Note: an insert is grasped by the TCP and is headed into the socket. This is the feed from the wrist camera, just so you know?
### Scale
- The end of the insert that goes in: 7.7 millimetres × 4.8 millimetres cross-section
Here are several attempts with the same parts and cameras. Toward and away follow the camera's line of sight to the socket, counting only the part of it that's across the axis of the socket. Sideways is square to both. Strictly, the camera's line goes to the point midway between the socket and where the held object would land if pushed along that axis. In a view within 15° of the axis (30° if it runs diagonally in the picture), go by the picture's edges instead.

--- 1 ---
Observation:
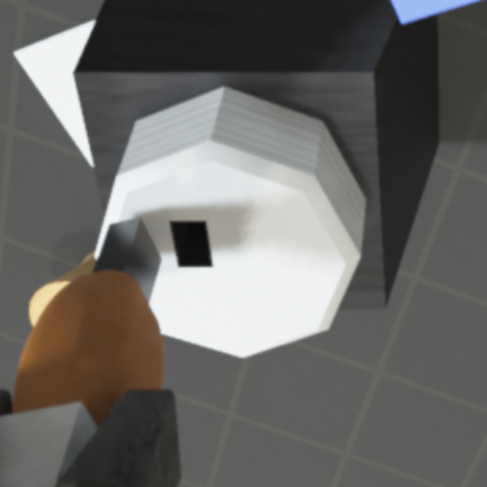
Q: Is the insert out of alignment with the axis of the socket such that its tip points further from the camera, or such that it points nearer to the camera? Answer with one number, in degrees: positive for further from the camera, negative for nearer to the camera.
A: -1
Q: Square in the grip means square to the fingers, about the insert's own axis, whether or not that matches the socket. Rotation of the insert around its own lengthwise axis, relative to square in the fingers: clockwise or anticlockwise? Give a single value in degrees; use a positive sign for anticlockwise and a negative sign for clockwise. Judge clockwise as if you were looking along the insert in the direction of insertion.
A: +14
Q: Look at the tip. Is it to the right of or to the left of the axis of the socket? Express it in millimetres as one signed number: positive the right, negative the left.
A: -7.6
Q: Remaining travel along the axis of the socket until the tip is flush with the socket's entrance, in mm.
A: 1.8 mm

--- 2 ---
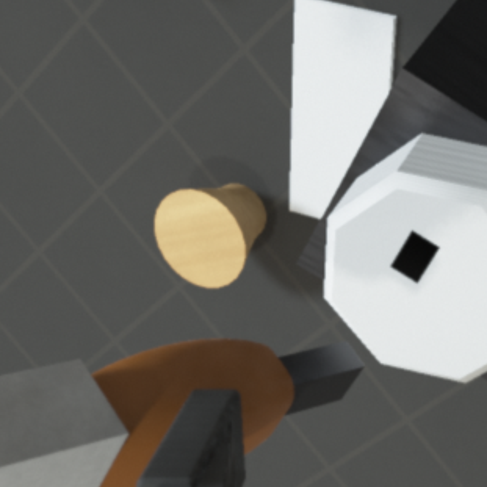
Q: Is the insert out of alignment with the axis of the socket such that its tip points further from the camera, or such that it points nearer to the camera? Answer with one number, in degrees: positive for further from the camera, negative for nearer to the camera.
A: 0
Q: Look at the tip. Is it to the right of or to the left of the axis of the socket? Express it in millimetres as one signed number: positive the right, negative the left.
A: -0.4
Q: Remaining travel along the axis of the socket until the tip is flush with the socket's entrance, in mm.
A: 29.4 mm

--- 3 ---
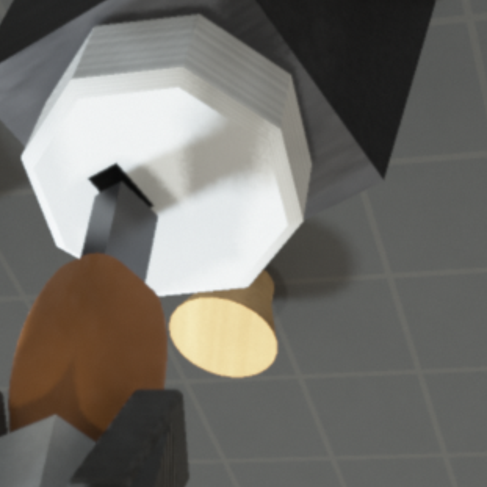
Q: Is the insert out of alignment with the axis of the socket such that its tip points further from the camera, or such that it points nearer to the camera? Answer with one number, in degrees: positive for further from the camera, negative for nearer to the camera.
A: -10
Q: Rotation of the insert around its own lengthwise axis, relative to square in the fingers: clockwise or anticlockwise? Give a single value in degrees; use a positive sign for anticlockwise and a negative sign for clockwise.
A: +31
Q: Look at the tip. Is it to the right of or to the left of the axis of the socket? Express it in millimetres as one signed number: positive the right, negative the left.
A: +1.3
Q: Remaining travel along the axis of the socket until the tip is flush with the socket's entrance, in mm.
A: 1.0 mm

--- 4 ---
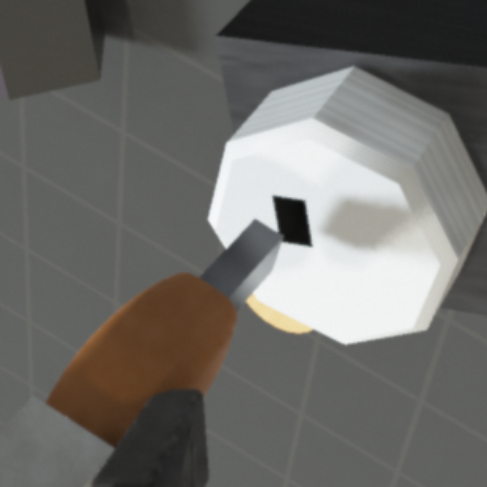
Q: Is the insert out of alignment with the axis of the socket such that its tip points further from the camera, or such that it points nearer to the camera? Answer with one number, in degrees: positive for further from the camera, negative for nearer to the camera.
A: -8
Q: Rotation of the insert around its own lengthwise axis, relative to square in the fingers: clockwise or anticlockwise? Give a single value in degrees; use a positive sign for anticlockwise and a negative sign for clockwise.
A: -20
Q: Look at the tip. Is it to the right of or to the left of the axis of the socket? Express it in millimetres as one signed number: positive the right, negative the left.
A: -1.2
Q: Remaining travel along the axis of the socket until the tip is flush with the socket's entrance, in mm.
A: 6.6 mm

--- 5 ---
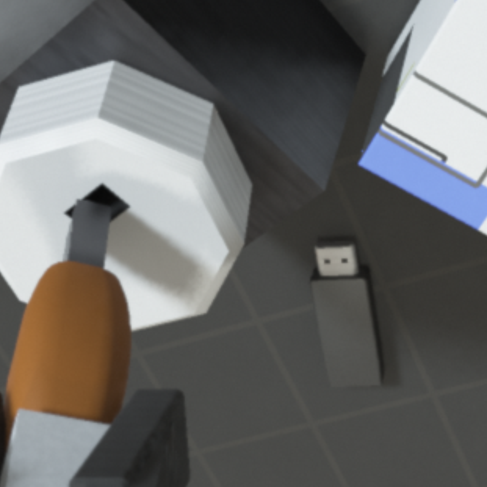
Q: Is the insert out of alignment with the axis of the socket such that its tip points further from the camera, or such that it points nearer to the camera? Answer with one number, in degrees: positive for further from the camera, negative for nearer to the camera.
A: -2
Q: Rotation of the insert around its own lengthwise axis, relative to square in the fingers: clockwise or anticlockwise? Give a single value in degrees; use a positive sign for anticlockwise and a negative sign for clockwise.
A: -23
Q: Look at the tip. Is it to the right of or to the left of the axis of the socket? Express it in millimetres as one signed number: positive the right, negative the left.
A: -0.7
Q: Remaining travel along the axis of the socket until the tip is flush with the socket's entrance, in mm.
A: 1.7 mm
